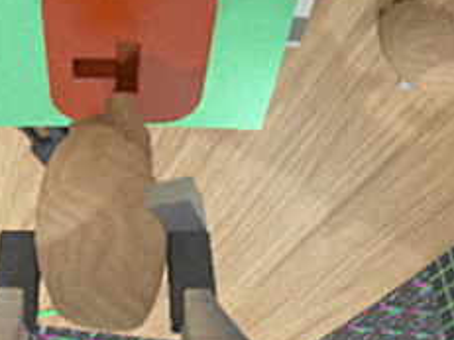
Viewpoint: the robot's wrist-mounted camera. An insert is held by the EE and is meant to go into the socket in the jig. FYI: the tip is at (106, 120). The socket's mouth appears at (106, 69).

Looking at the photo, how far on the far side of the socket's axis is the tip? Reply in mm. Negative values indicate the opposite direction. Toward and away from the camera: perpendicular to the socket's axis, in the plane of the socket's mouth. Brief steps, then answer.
Tip at (106, 120), socket at (106, 69)
Gap along the axis ≈ 23.5 mm
Pushed straight in, it lands at (106, 63)
Its miss has a component of 6.1 px nearer to the camera
Scale that way ≈ 2.65 px/mm
Offset = 6.1 / 2.65 = 2.3 mm
=> -2.3
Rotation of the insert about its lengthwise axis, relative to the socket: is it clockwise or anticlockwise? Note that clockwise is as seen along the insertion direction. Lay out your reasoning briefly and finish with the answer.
Across its tip, its midline runs from (76, 128) to (137, 112)
Matched to the socket, that would run from (73, 120) to (139, 121)
So it's rolled about 23° anticlockwise
=> anticlockwise
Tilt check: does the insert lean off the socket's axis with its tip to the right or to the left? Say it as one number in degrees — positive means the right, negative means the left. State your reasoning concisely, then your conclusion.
Tip at (106, 120)
50 mm back along its center line: (101, 307)
If it were straight, that would be at (106, 296)
The difference has a component of 4.7 px to the left
At about 4.79 px/mm, that's 4.7 / 4.79 = 1.0 mm
Its back end leans asin(1.0 / 50) = 1° that way, so its tip points to the right
=> 1
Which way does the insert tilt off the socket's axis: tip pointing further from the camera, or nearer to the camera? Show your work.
If it were straight, the insert would be seen about 45° from end-on
It's seen about 52° from end-on
Its back end leans 52 - 45 = 7° further from the camera, so its tip points nearer to the camera
=> nearer
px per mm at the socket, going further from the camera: 2.6
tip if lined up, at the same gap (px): (106, 126)
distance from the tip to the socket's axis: 2.3 mm
